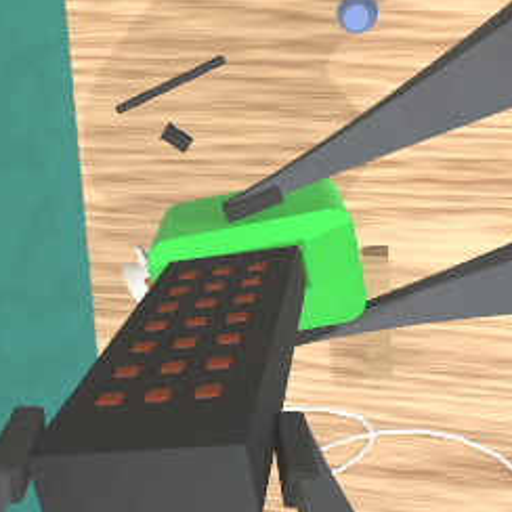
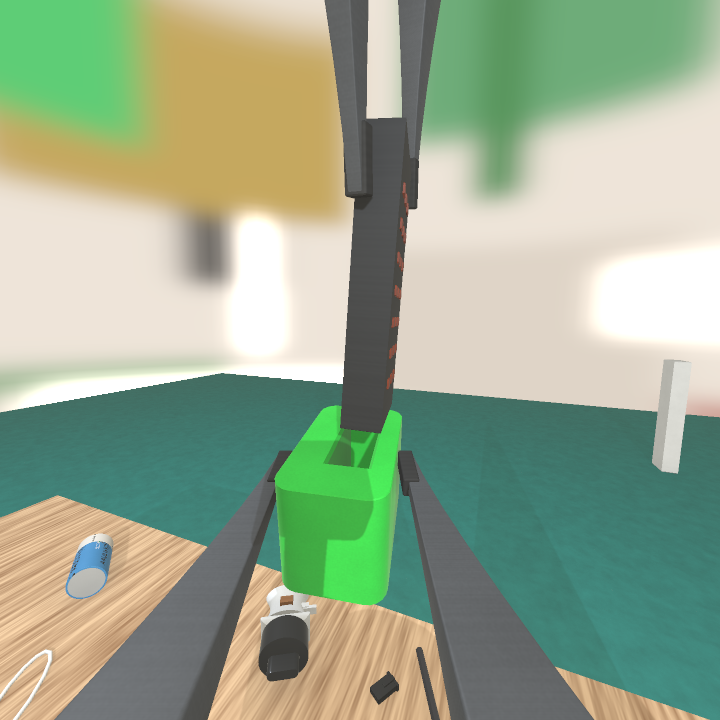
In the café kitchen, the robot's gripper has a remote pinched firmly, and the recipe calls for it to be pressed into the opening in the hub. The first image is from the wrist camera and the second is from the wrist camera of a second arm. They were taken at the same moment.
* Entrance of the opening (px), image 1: (241, 275)
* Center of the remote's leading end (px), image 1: (236, 275)
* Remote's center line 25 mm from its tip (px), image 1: (222, 306)
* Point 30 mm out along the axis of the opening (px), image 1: (240, 312)
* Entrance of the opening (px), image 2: (358, 436)
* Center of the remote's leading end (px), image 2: (369, 414)
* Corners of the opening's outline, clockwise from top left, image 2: (350, 414), (382, 416), (368, 466), (327, 462)
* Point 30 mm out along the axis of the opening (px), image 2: (358, 372)
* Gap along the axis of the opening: 1.1 cm
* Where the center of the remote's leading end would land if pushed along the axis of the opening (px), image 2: (369, 436)
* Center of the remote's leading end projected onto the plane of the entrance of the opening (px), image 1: (237, 263)
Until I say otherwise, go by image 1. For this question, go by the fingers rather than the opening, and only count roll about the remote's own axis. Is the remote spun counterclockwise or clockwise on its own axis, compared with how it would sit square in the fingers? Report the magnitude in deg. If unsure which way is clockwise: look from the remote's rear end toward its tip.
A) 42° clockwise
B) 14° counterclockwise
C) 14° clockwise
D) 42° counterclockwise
B
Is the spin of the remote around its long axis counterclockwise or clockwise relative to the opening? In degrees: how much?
1° clockwise
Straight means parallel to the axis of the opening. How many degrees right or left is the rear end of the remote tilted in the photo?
9° left.
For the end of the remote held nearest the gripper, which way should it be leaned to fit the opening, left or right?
right
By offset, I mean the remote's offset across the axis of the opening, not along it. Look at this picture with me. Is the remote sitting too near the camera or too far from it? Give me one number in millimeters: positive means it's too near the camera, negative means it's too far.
+5 mm
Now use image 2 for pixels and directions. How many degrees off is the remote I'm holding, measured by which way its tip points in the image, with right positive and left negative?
-4°
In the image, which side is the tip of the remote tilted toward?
Left
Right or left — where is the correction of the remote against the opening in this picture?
Left
